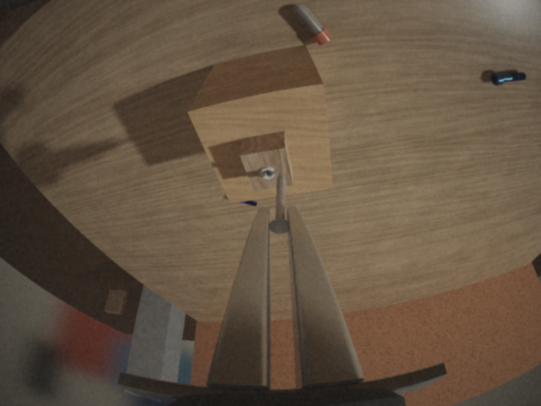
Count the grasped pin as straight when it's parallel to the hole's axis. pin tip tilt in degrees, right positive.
2
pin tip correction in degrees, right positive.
-2
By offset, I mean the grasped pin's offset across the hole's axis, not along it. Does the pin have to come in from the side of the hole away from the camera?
No
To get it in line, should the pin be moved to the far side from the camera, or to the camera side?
To the far side from the camera, 2.1 mm.
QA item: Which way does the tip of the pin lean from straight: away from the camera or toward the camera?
The tip leans 5° away from the camera.
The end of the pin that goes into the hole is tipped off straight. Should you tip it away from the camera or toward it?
toward
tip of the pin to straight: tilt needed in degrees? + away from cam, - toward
-5°
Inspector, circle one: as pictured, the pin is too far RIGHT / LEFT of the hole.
Right
